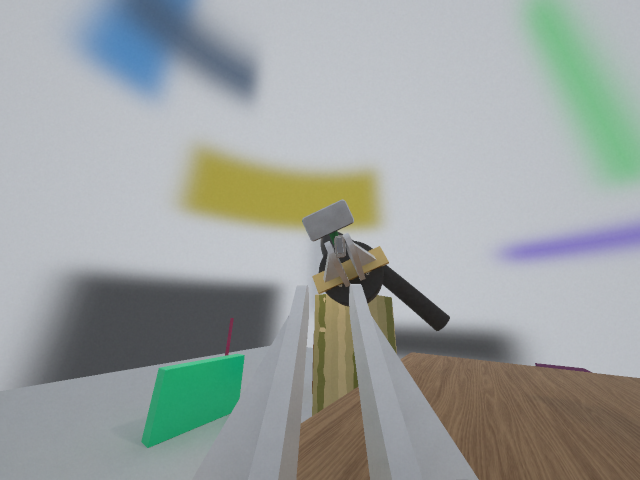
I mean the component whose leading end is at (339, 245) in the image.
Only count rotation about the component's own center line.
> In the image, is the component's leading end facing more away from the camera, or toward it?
Toward
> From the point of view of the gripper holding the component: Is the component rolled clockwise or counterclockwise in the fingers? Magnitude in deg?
Counterclockwise, 19°
